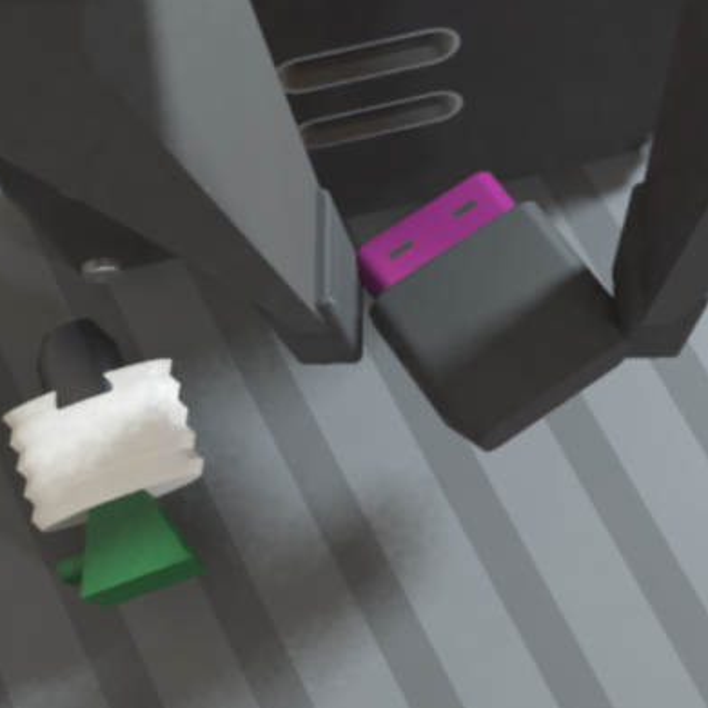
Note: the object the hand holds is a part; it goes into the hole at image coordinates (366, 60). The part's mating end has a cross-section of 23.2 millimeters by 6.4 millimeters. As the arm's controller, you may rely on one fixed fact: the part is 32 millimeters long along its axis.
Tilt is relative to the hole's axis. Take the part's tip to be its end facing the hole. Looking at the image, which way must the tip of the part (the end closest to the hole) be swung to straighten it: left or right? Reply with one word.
right
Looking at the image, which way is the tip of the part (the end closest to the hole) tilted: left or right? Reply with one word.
left
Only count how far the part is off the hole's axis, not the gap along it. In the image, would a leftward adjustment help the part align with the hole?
Yes
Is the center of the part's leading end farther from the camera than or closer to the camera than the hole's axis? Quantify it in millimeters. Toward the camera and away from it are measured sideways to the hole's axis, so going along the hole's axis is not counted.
Farther, 9.8 mm
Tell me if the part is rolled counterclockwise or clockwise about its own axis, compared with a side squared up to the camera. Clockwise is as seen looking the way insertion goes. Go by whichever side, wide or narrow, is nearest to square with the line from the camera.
Clockwise
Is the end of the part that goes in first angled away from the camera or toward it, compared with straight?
away
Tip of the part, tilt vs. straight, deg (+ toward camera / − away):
-7°
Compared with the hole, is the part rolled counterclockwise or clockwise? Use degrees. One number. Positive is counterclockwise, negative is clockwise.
2
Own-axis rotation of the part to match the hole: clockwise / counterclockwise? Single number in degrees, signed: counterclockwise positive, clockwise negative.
-2
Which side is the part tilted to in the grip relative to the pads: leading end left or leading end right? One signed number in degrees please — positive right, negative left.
-34
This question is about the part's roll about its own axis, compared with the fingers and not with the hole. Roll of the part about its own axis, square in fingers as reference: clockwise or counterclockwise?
Counterclockwise
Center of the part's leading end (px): [421, 221]
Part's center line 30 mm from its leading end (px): [549, 387]
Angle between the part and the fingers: 80°
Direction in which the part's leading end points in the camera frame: [-0.57, -0.75, 0.33]
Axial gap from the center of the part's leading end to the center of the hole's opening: 19.8 mm
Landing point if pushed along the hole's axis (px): [388, 93]
